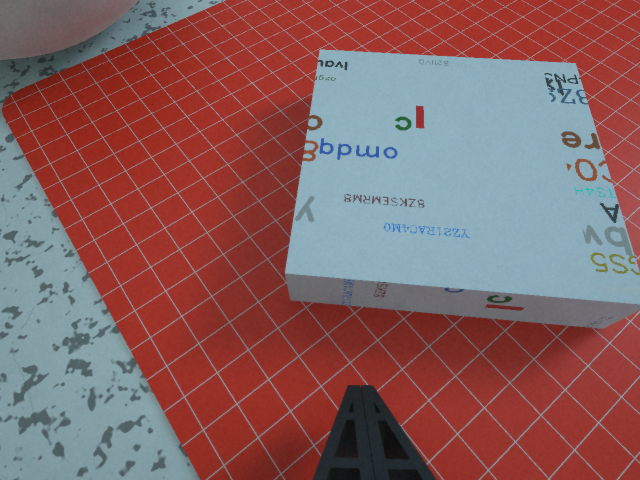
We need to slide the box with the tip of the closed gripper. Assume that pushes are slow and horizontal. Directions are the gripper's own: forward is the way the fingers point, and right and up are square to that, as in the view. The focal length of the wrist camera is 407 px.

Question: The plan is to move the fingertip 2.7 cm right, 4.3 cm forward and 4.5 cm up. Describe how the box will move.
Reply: It slides along with almost no turn.
